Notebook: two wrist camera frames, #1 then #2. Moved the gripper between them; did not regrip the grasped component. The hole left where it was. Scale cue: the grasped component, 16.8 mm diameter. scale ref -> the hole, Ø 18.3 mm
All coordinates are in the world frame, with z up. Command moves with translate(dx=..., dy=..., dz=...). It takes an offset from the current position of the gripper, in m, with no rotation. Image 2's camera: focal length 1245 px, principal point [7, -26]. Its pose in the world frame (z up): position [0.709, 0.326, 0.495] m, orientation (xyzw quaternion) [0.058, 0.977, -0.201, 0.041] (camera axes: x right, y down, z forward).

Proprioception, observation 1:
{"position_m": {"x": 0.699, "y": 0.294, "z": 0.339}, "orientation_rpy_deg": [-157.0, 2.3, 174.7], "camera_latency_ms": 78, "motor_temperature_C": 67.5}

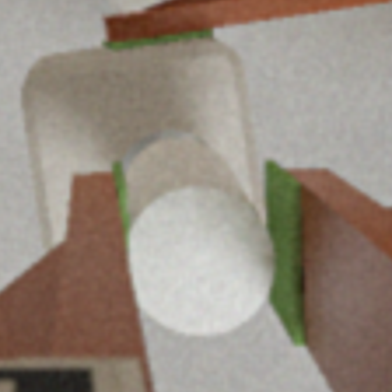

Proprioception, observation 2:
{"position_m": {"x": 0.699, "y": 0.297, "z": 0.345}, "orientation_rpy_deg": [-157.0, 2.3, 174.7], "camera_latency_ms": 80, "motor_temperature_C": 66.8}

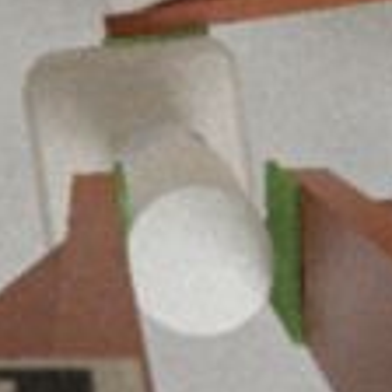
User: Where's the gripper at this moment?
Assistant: {"x": 0.699, "y": 0.297, "z": 0.345}
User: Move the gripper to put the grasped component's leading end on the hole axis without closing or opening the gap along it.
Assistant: translate(dx=0.000, dy=0.002, dz=-0.001)
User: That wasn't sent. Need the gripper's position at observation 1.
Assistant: {"x": 0.699, "y": 0.294, "z": 0.339}
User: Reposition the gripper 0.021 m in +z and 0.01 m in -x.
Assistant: translate(dx=-0.010, dy=0.000, dz=0.021)
